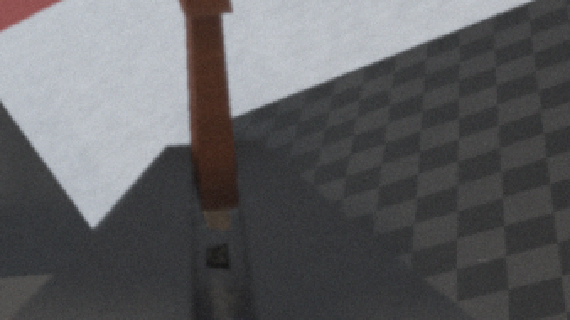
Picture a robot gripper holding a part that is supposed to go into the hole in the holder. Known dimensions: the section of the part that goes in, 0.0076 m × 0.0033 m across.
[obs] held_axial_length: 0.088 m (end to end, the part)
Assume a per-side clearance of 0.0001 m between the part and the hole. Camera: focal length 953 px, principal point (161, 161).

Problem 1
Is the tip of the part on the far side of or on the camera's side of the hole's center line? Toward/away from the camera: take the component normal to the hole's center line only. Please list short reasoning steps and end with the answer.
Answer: Leading end at (216, 220), hole at (217, 256)
Gap along the axis ≈ 8.2 mm
Pushed straight in, it lands at (219, 264)
Its miss has a component of 8.5 px towards the camera
Scale that way ≈ 3.38 px/mm
Offset = 8.5 / 3.38 = 2.5 mm
=> camera's side
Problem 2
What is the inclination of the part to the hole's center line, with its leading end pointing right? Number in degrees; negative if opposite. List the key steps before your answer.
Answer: Leading end at (216, 220)
30 mm back along its center line: (203, 33)
If it were straight, that would be at (204, 36)
The difference has a component of 0.1 px right
At about 7.08 px/mm, that's 0.1 / 7.08 = 0.0 mm
Its back end leans asin(0.0 / 30) = 0° that way
=> 0
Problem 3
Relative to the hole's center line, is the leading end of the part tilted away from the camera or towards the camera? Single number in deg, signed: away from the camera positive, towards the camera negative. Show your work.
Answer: Leading end at (216, 220)
30 mm back along its center line: (203, 33)
If it were straight, that would be at (204, 36)
The difference has a component of 3.2 px away from the camera
At about 2.32 px/mm, that's 3.2 / 2.32 = 1.4 mm
Its back end leans asin(1.4 / 30) = 3° that way, so its leading end points towards the camera
=> -3
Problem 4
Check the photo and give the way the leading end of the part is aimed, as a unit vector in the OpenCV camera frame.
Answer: [0.08, 0.91, 0.40]
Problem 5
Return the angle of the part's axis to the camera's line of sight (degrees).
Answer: 63
